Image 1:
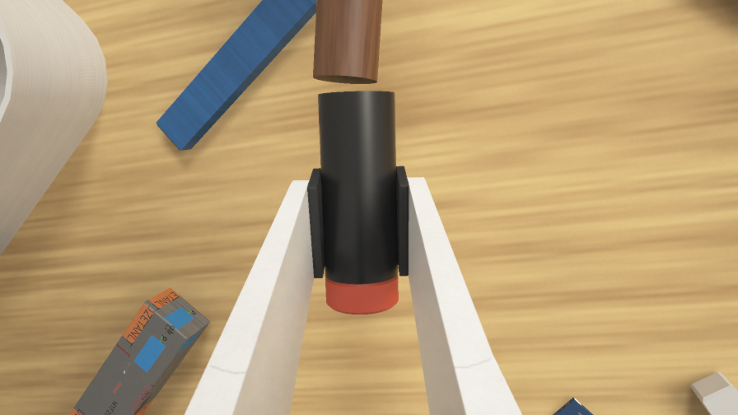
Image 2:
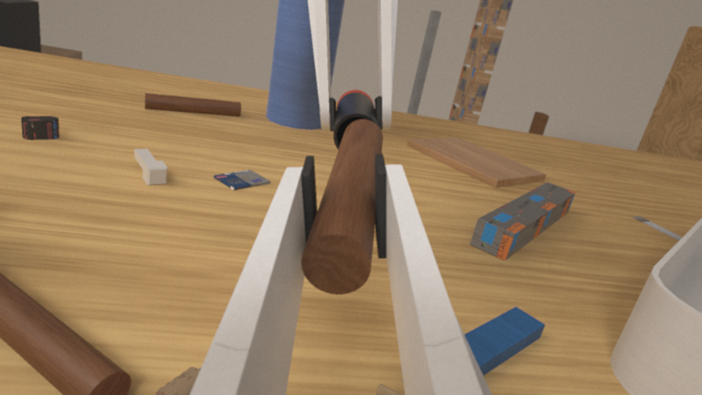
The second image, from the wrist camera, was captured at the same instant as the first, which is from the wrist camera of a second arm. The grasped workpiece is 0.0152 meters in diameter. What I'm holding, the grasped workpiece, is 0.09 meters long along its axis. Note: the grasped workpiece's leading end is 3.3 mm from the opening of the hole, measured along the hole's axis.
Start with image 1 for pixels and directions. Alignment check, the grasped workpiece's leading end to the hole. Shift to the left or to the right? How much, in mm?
2.6 mm right

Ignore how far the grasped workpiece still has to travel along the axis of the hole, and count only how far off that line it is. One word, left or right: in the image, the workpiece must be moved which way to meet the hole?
right

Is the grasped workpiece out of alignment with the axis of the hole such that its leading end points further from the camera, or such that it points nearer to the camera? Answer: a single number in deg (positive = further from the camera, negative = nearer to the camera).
-1
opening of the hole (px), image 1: x=356, y=93
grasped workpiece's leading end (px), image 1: x=345, y=79
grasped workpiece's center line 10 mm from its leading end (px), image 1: x=347, y=36
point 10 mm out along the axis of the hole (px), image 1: x=355, y=50
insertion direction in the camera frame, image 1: [0.03, 0.99, 0.16]
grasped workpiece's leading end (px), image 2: x=363, y=138
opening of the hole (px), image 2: x=356, y=136
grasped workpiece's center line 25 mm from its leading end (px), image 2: x=358, y=161
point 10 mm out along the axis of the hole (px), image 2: x=356, y=143
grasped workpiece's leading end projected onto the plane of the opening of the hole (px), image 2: x=363, y=136
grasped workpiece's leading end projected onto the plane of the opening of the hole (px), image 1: x=345, y=94
